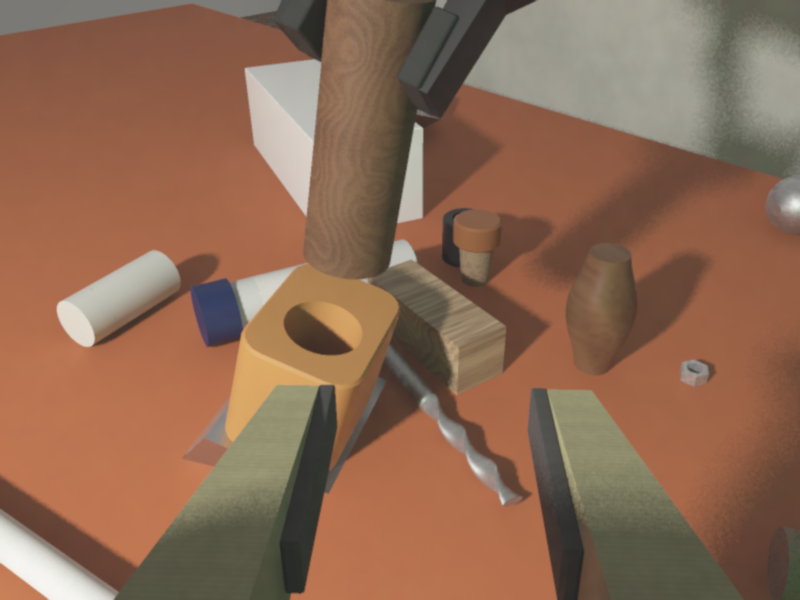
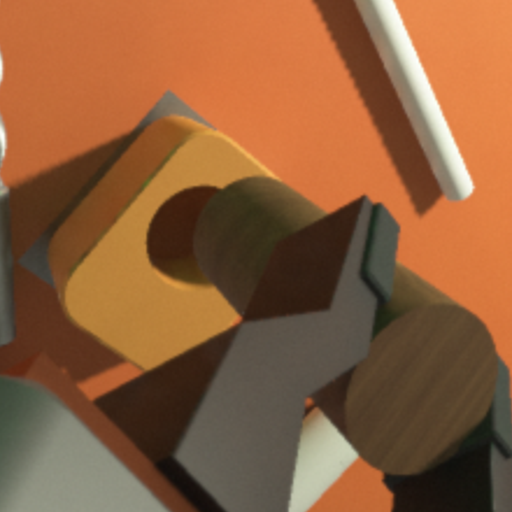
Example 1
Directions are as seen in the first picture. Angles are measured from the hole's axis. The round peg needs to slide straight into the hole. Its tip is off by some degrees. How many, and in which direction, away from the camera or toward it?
3 degrees, toward the camera.
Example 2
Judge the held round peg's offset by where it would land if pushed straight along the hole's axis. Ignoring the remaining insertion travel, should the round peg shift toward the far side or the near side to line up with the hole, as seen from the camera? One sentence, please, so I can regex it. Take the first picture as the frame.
It should shift toward the far side.
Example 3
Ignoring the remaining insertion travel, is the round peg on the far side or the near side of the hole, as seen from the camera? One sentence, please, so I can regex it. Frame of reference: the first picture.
It is on the near side.
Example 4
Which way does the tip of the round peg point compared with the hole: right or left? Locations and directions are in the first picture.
Right
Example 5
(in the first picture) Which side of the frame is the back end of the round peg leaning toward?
Left
